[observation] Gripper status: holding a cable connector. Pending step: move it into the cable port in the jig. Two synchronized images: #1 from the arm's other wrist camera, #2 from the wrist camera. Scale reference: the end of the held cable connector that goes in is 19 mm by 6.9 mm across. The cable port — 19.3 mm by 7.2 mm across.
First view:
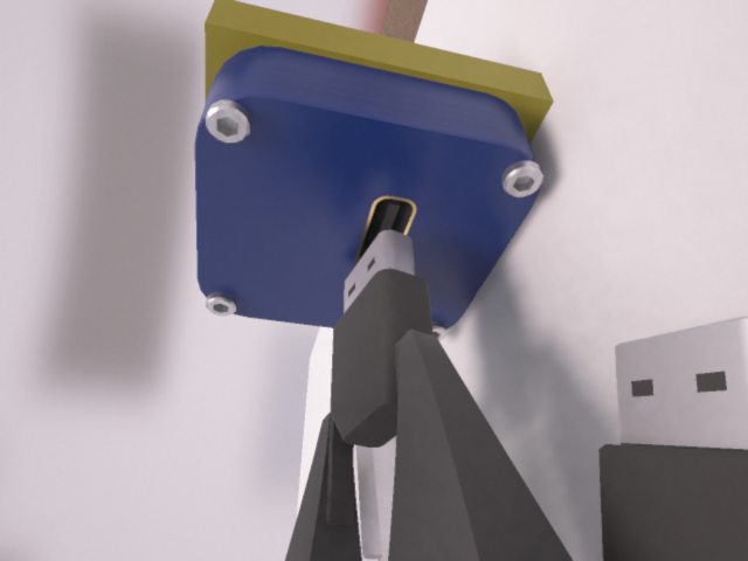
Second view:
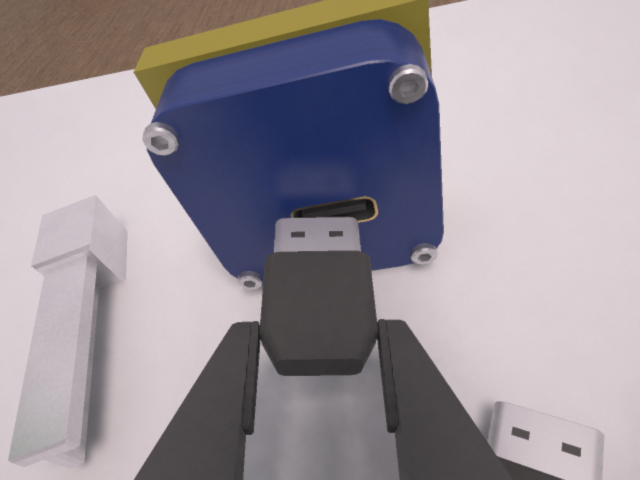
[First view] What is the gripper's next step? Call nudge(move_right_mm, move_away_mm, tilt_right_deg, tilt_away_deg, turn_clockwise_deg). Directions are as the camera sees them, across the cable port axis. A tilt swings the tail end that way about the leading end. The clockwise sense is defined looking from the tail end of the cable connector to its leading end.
nudge(1.6, -3.8, 0, 0, -13)

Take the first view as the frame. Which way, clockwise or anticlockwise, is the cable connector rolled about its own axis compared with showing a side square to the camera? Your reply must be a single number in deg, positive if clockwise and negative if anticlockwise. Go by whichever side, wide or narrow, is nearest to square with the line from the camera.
+28.2
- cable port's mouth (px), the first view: (384, 236)
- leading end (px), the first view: (376, 262)
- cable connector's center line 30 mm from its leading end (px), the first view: (380, 401)
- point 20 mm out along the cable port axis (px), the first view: (387, 318)
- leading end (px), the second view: (316, 227)
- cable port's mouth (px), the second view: (334, 214)
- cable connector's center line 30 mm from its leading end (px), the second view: (318, 345)
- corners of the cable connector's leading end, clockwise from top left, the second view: (274, 217), (358, 216), (356, 236), (277, 237)
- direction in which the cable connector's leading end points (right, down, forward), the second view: [-0.01, -0.77, 0.64]
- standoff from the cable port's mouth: 3.5 mm
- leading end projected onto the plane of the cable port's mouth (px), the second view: (316, 216)
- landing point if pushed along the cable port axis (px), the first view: (376, 249)

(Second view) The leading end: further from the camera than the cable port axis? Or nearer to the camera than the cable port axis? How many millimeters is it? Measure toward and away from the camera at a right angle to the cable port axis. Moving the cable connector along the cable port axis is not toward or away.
further, 0.3 mm
